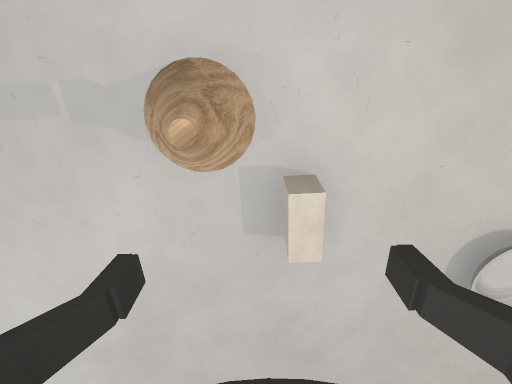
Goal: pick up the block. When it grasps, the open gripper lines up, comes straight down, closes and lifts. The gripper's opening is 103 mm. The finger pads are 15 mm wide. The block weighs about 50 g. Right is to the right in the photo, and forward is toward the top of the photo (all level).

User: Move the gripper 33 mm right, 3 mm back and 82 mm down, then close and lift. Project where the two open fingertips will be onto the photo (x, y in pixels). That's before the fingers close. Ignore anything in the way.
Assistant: [235, 194] and [379, 189]

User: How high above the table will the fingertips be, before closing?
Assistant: 30 mm

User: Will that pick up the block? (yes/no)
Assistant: yes

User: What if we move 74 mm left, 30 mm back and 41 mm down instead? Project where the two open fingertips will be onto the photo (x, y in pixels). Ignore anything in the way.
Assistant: [58, 261] and [224, 255]

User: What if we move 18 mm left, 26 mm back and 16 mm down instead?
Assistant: [129, 287] and [328, 281]

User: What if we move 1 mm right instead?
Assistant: [145, 267] and [389, 259]

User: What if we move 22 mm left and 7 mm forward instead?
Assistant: [86, 255] and [335, 246]
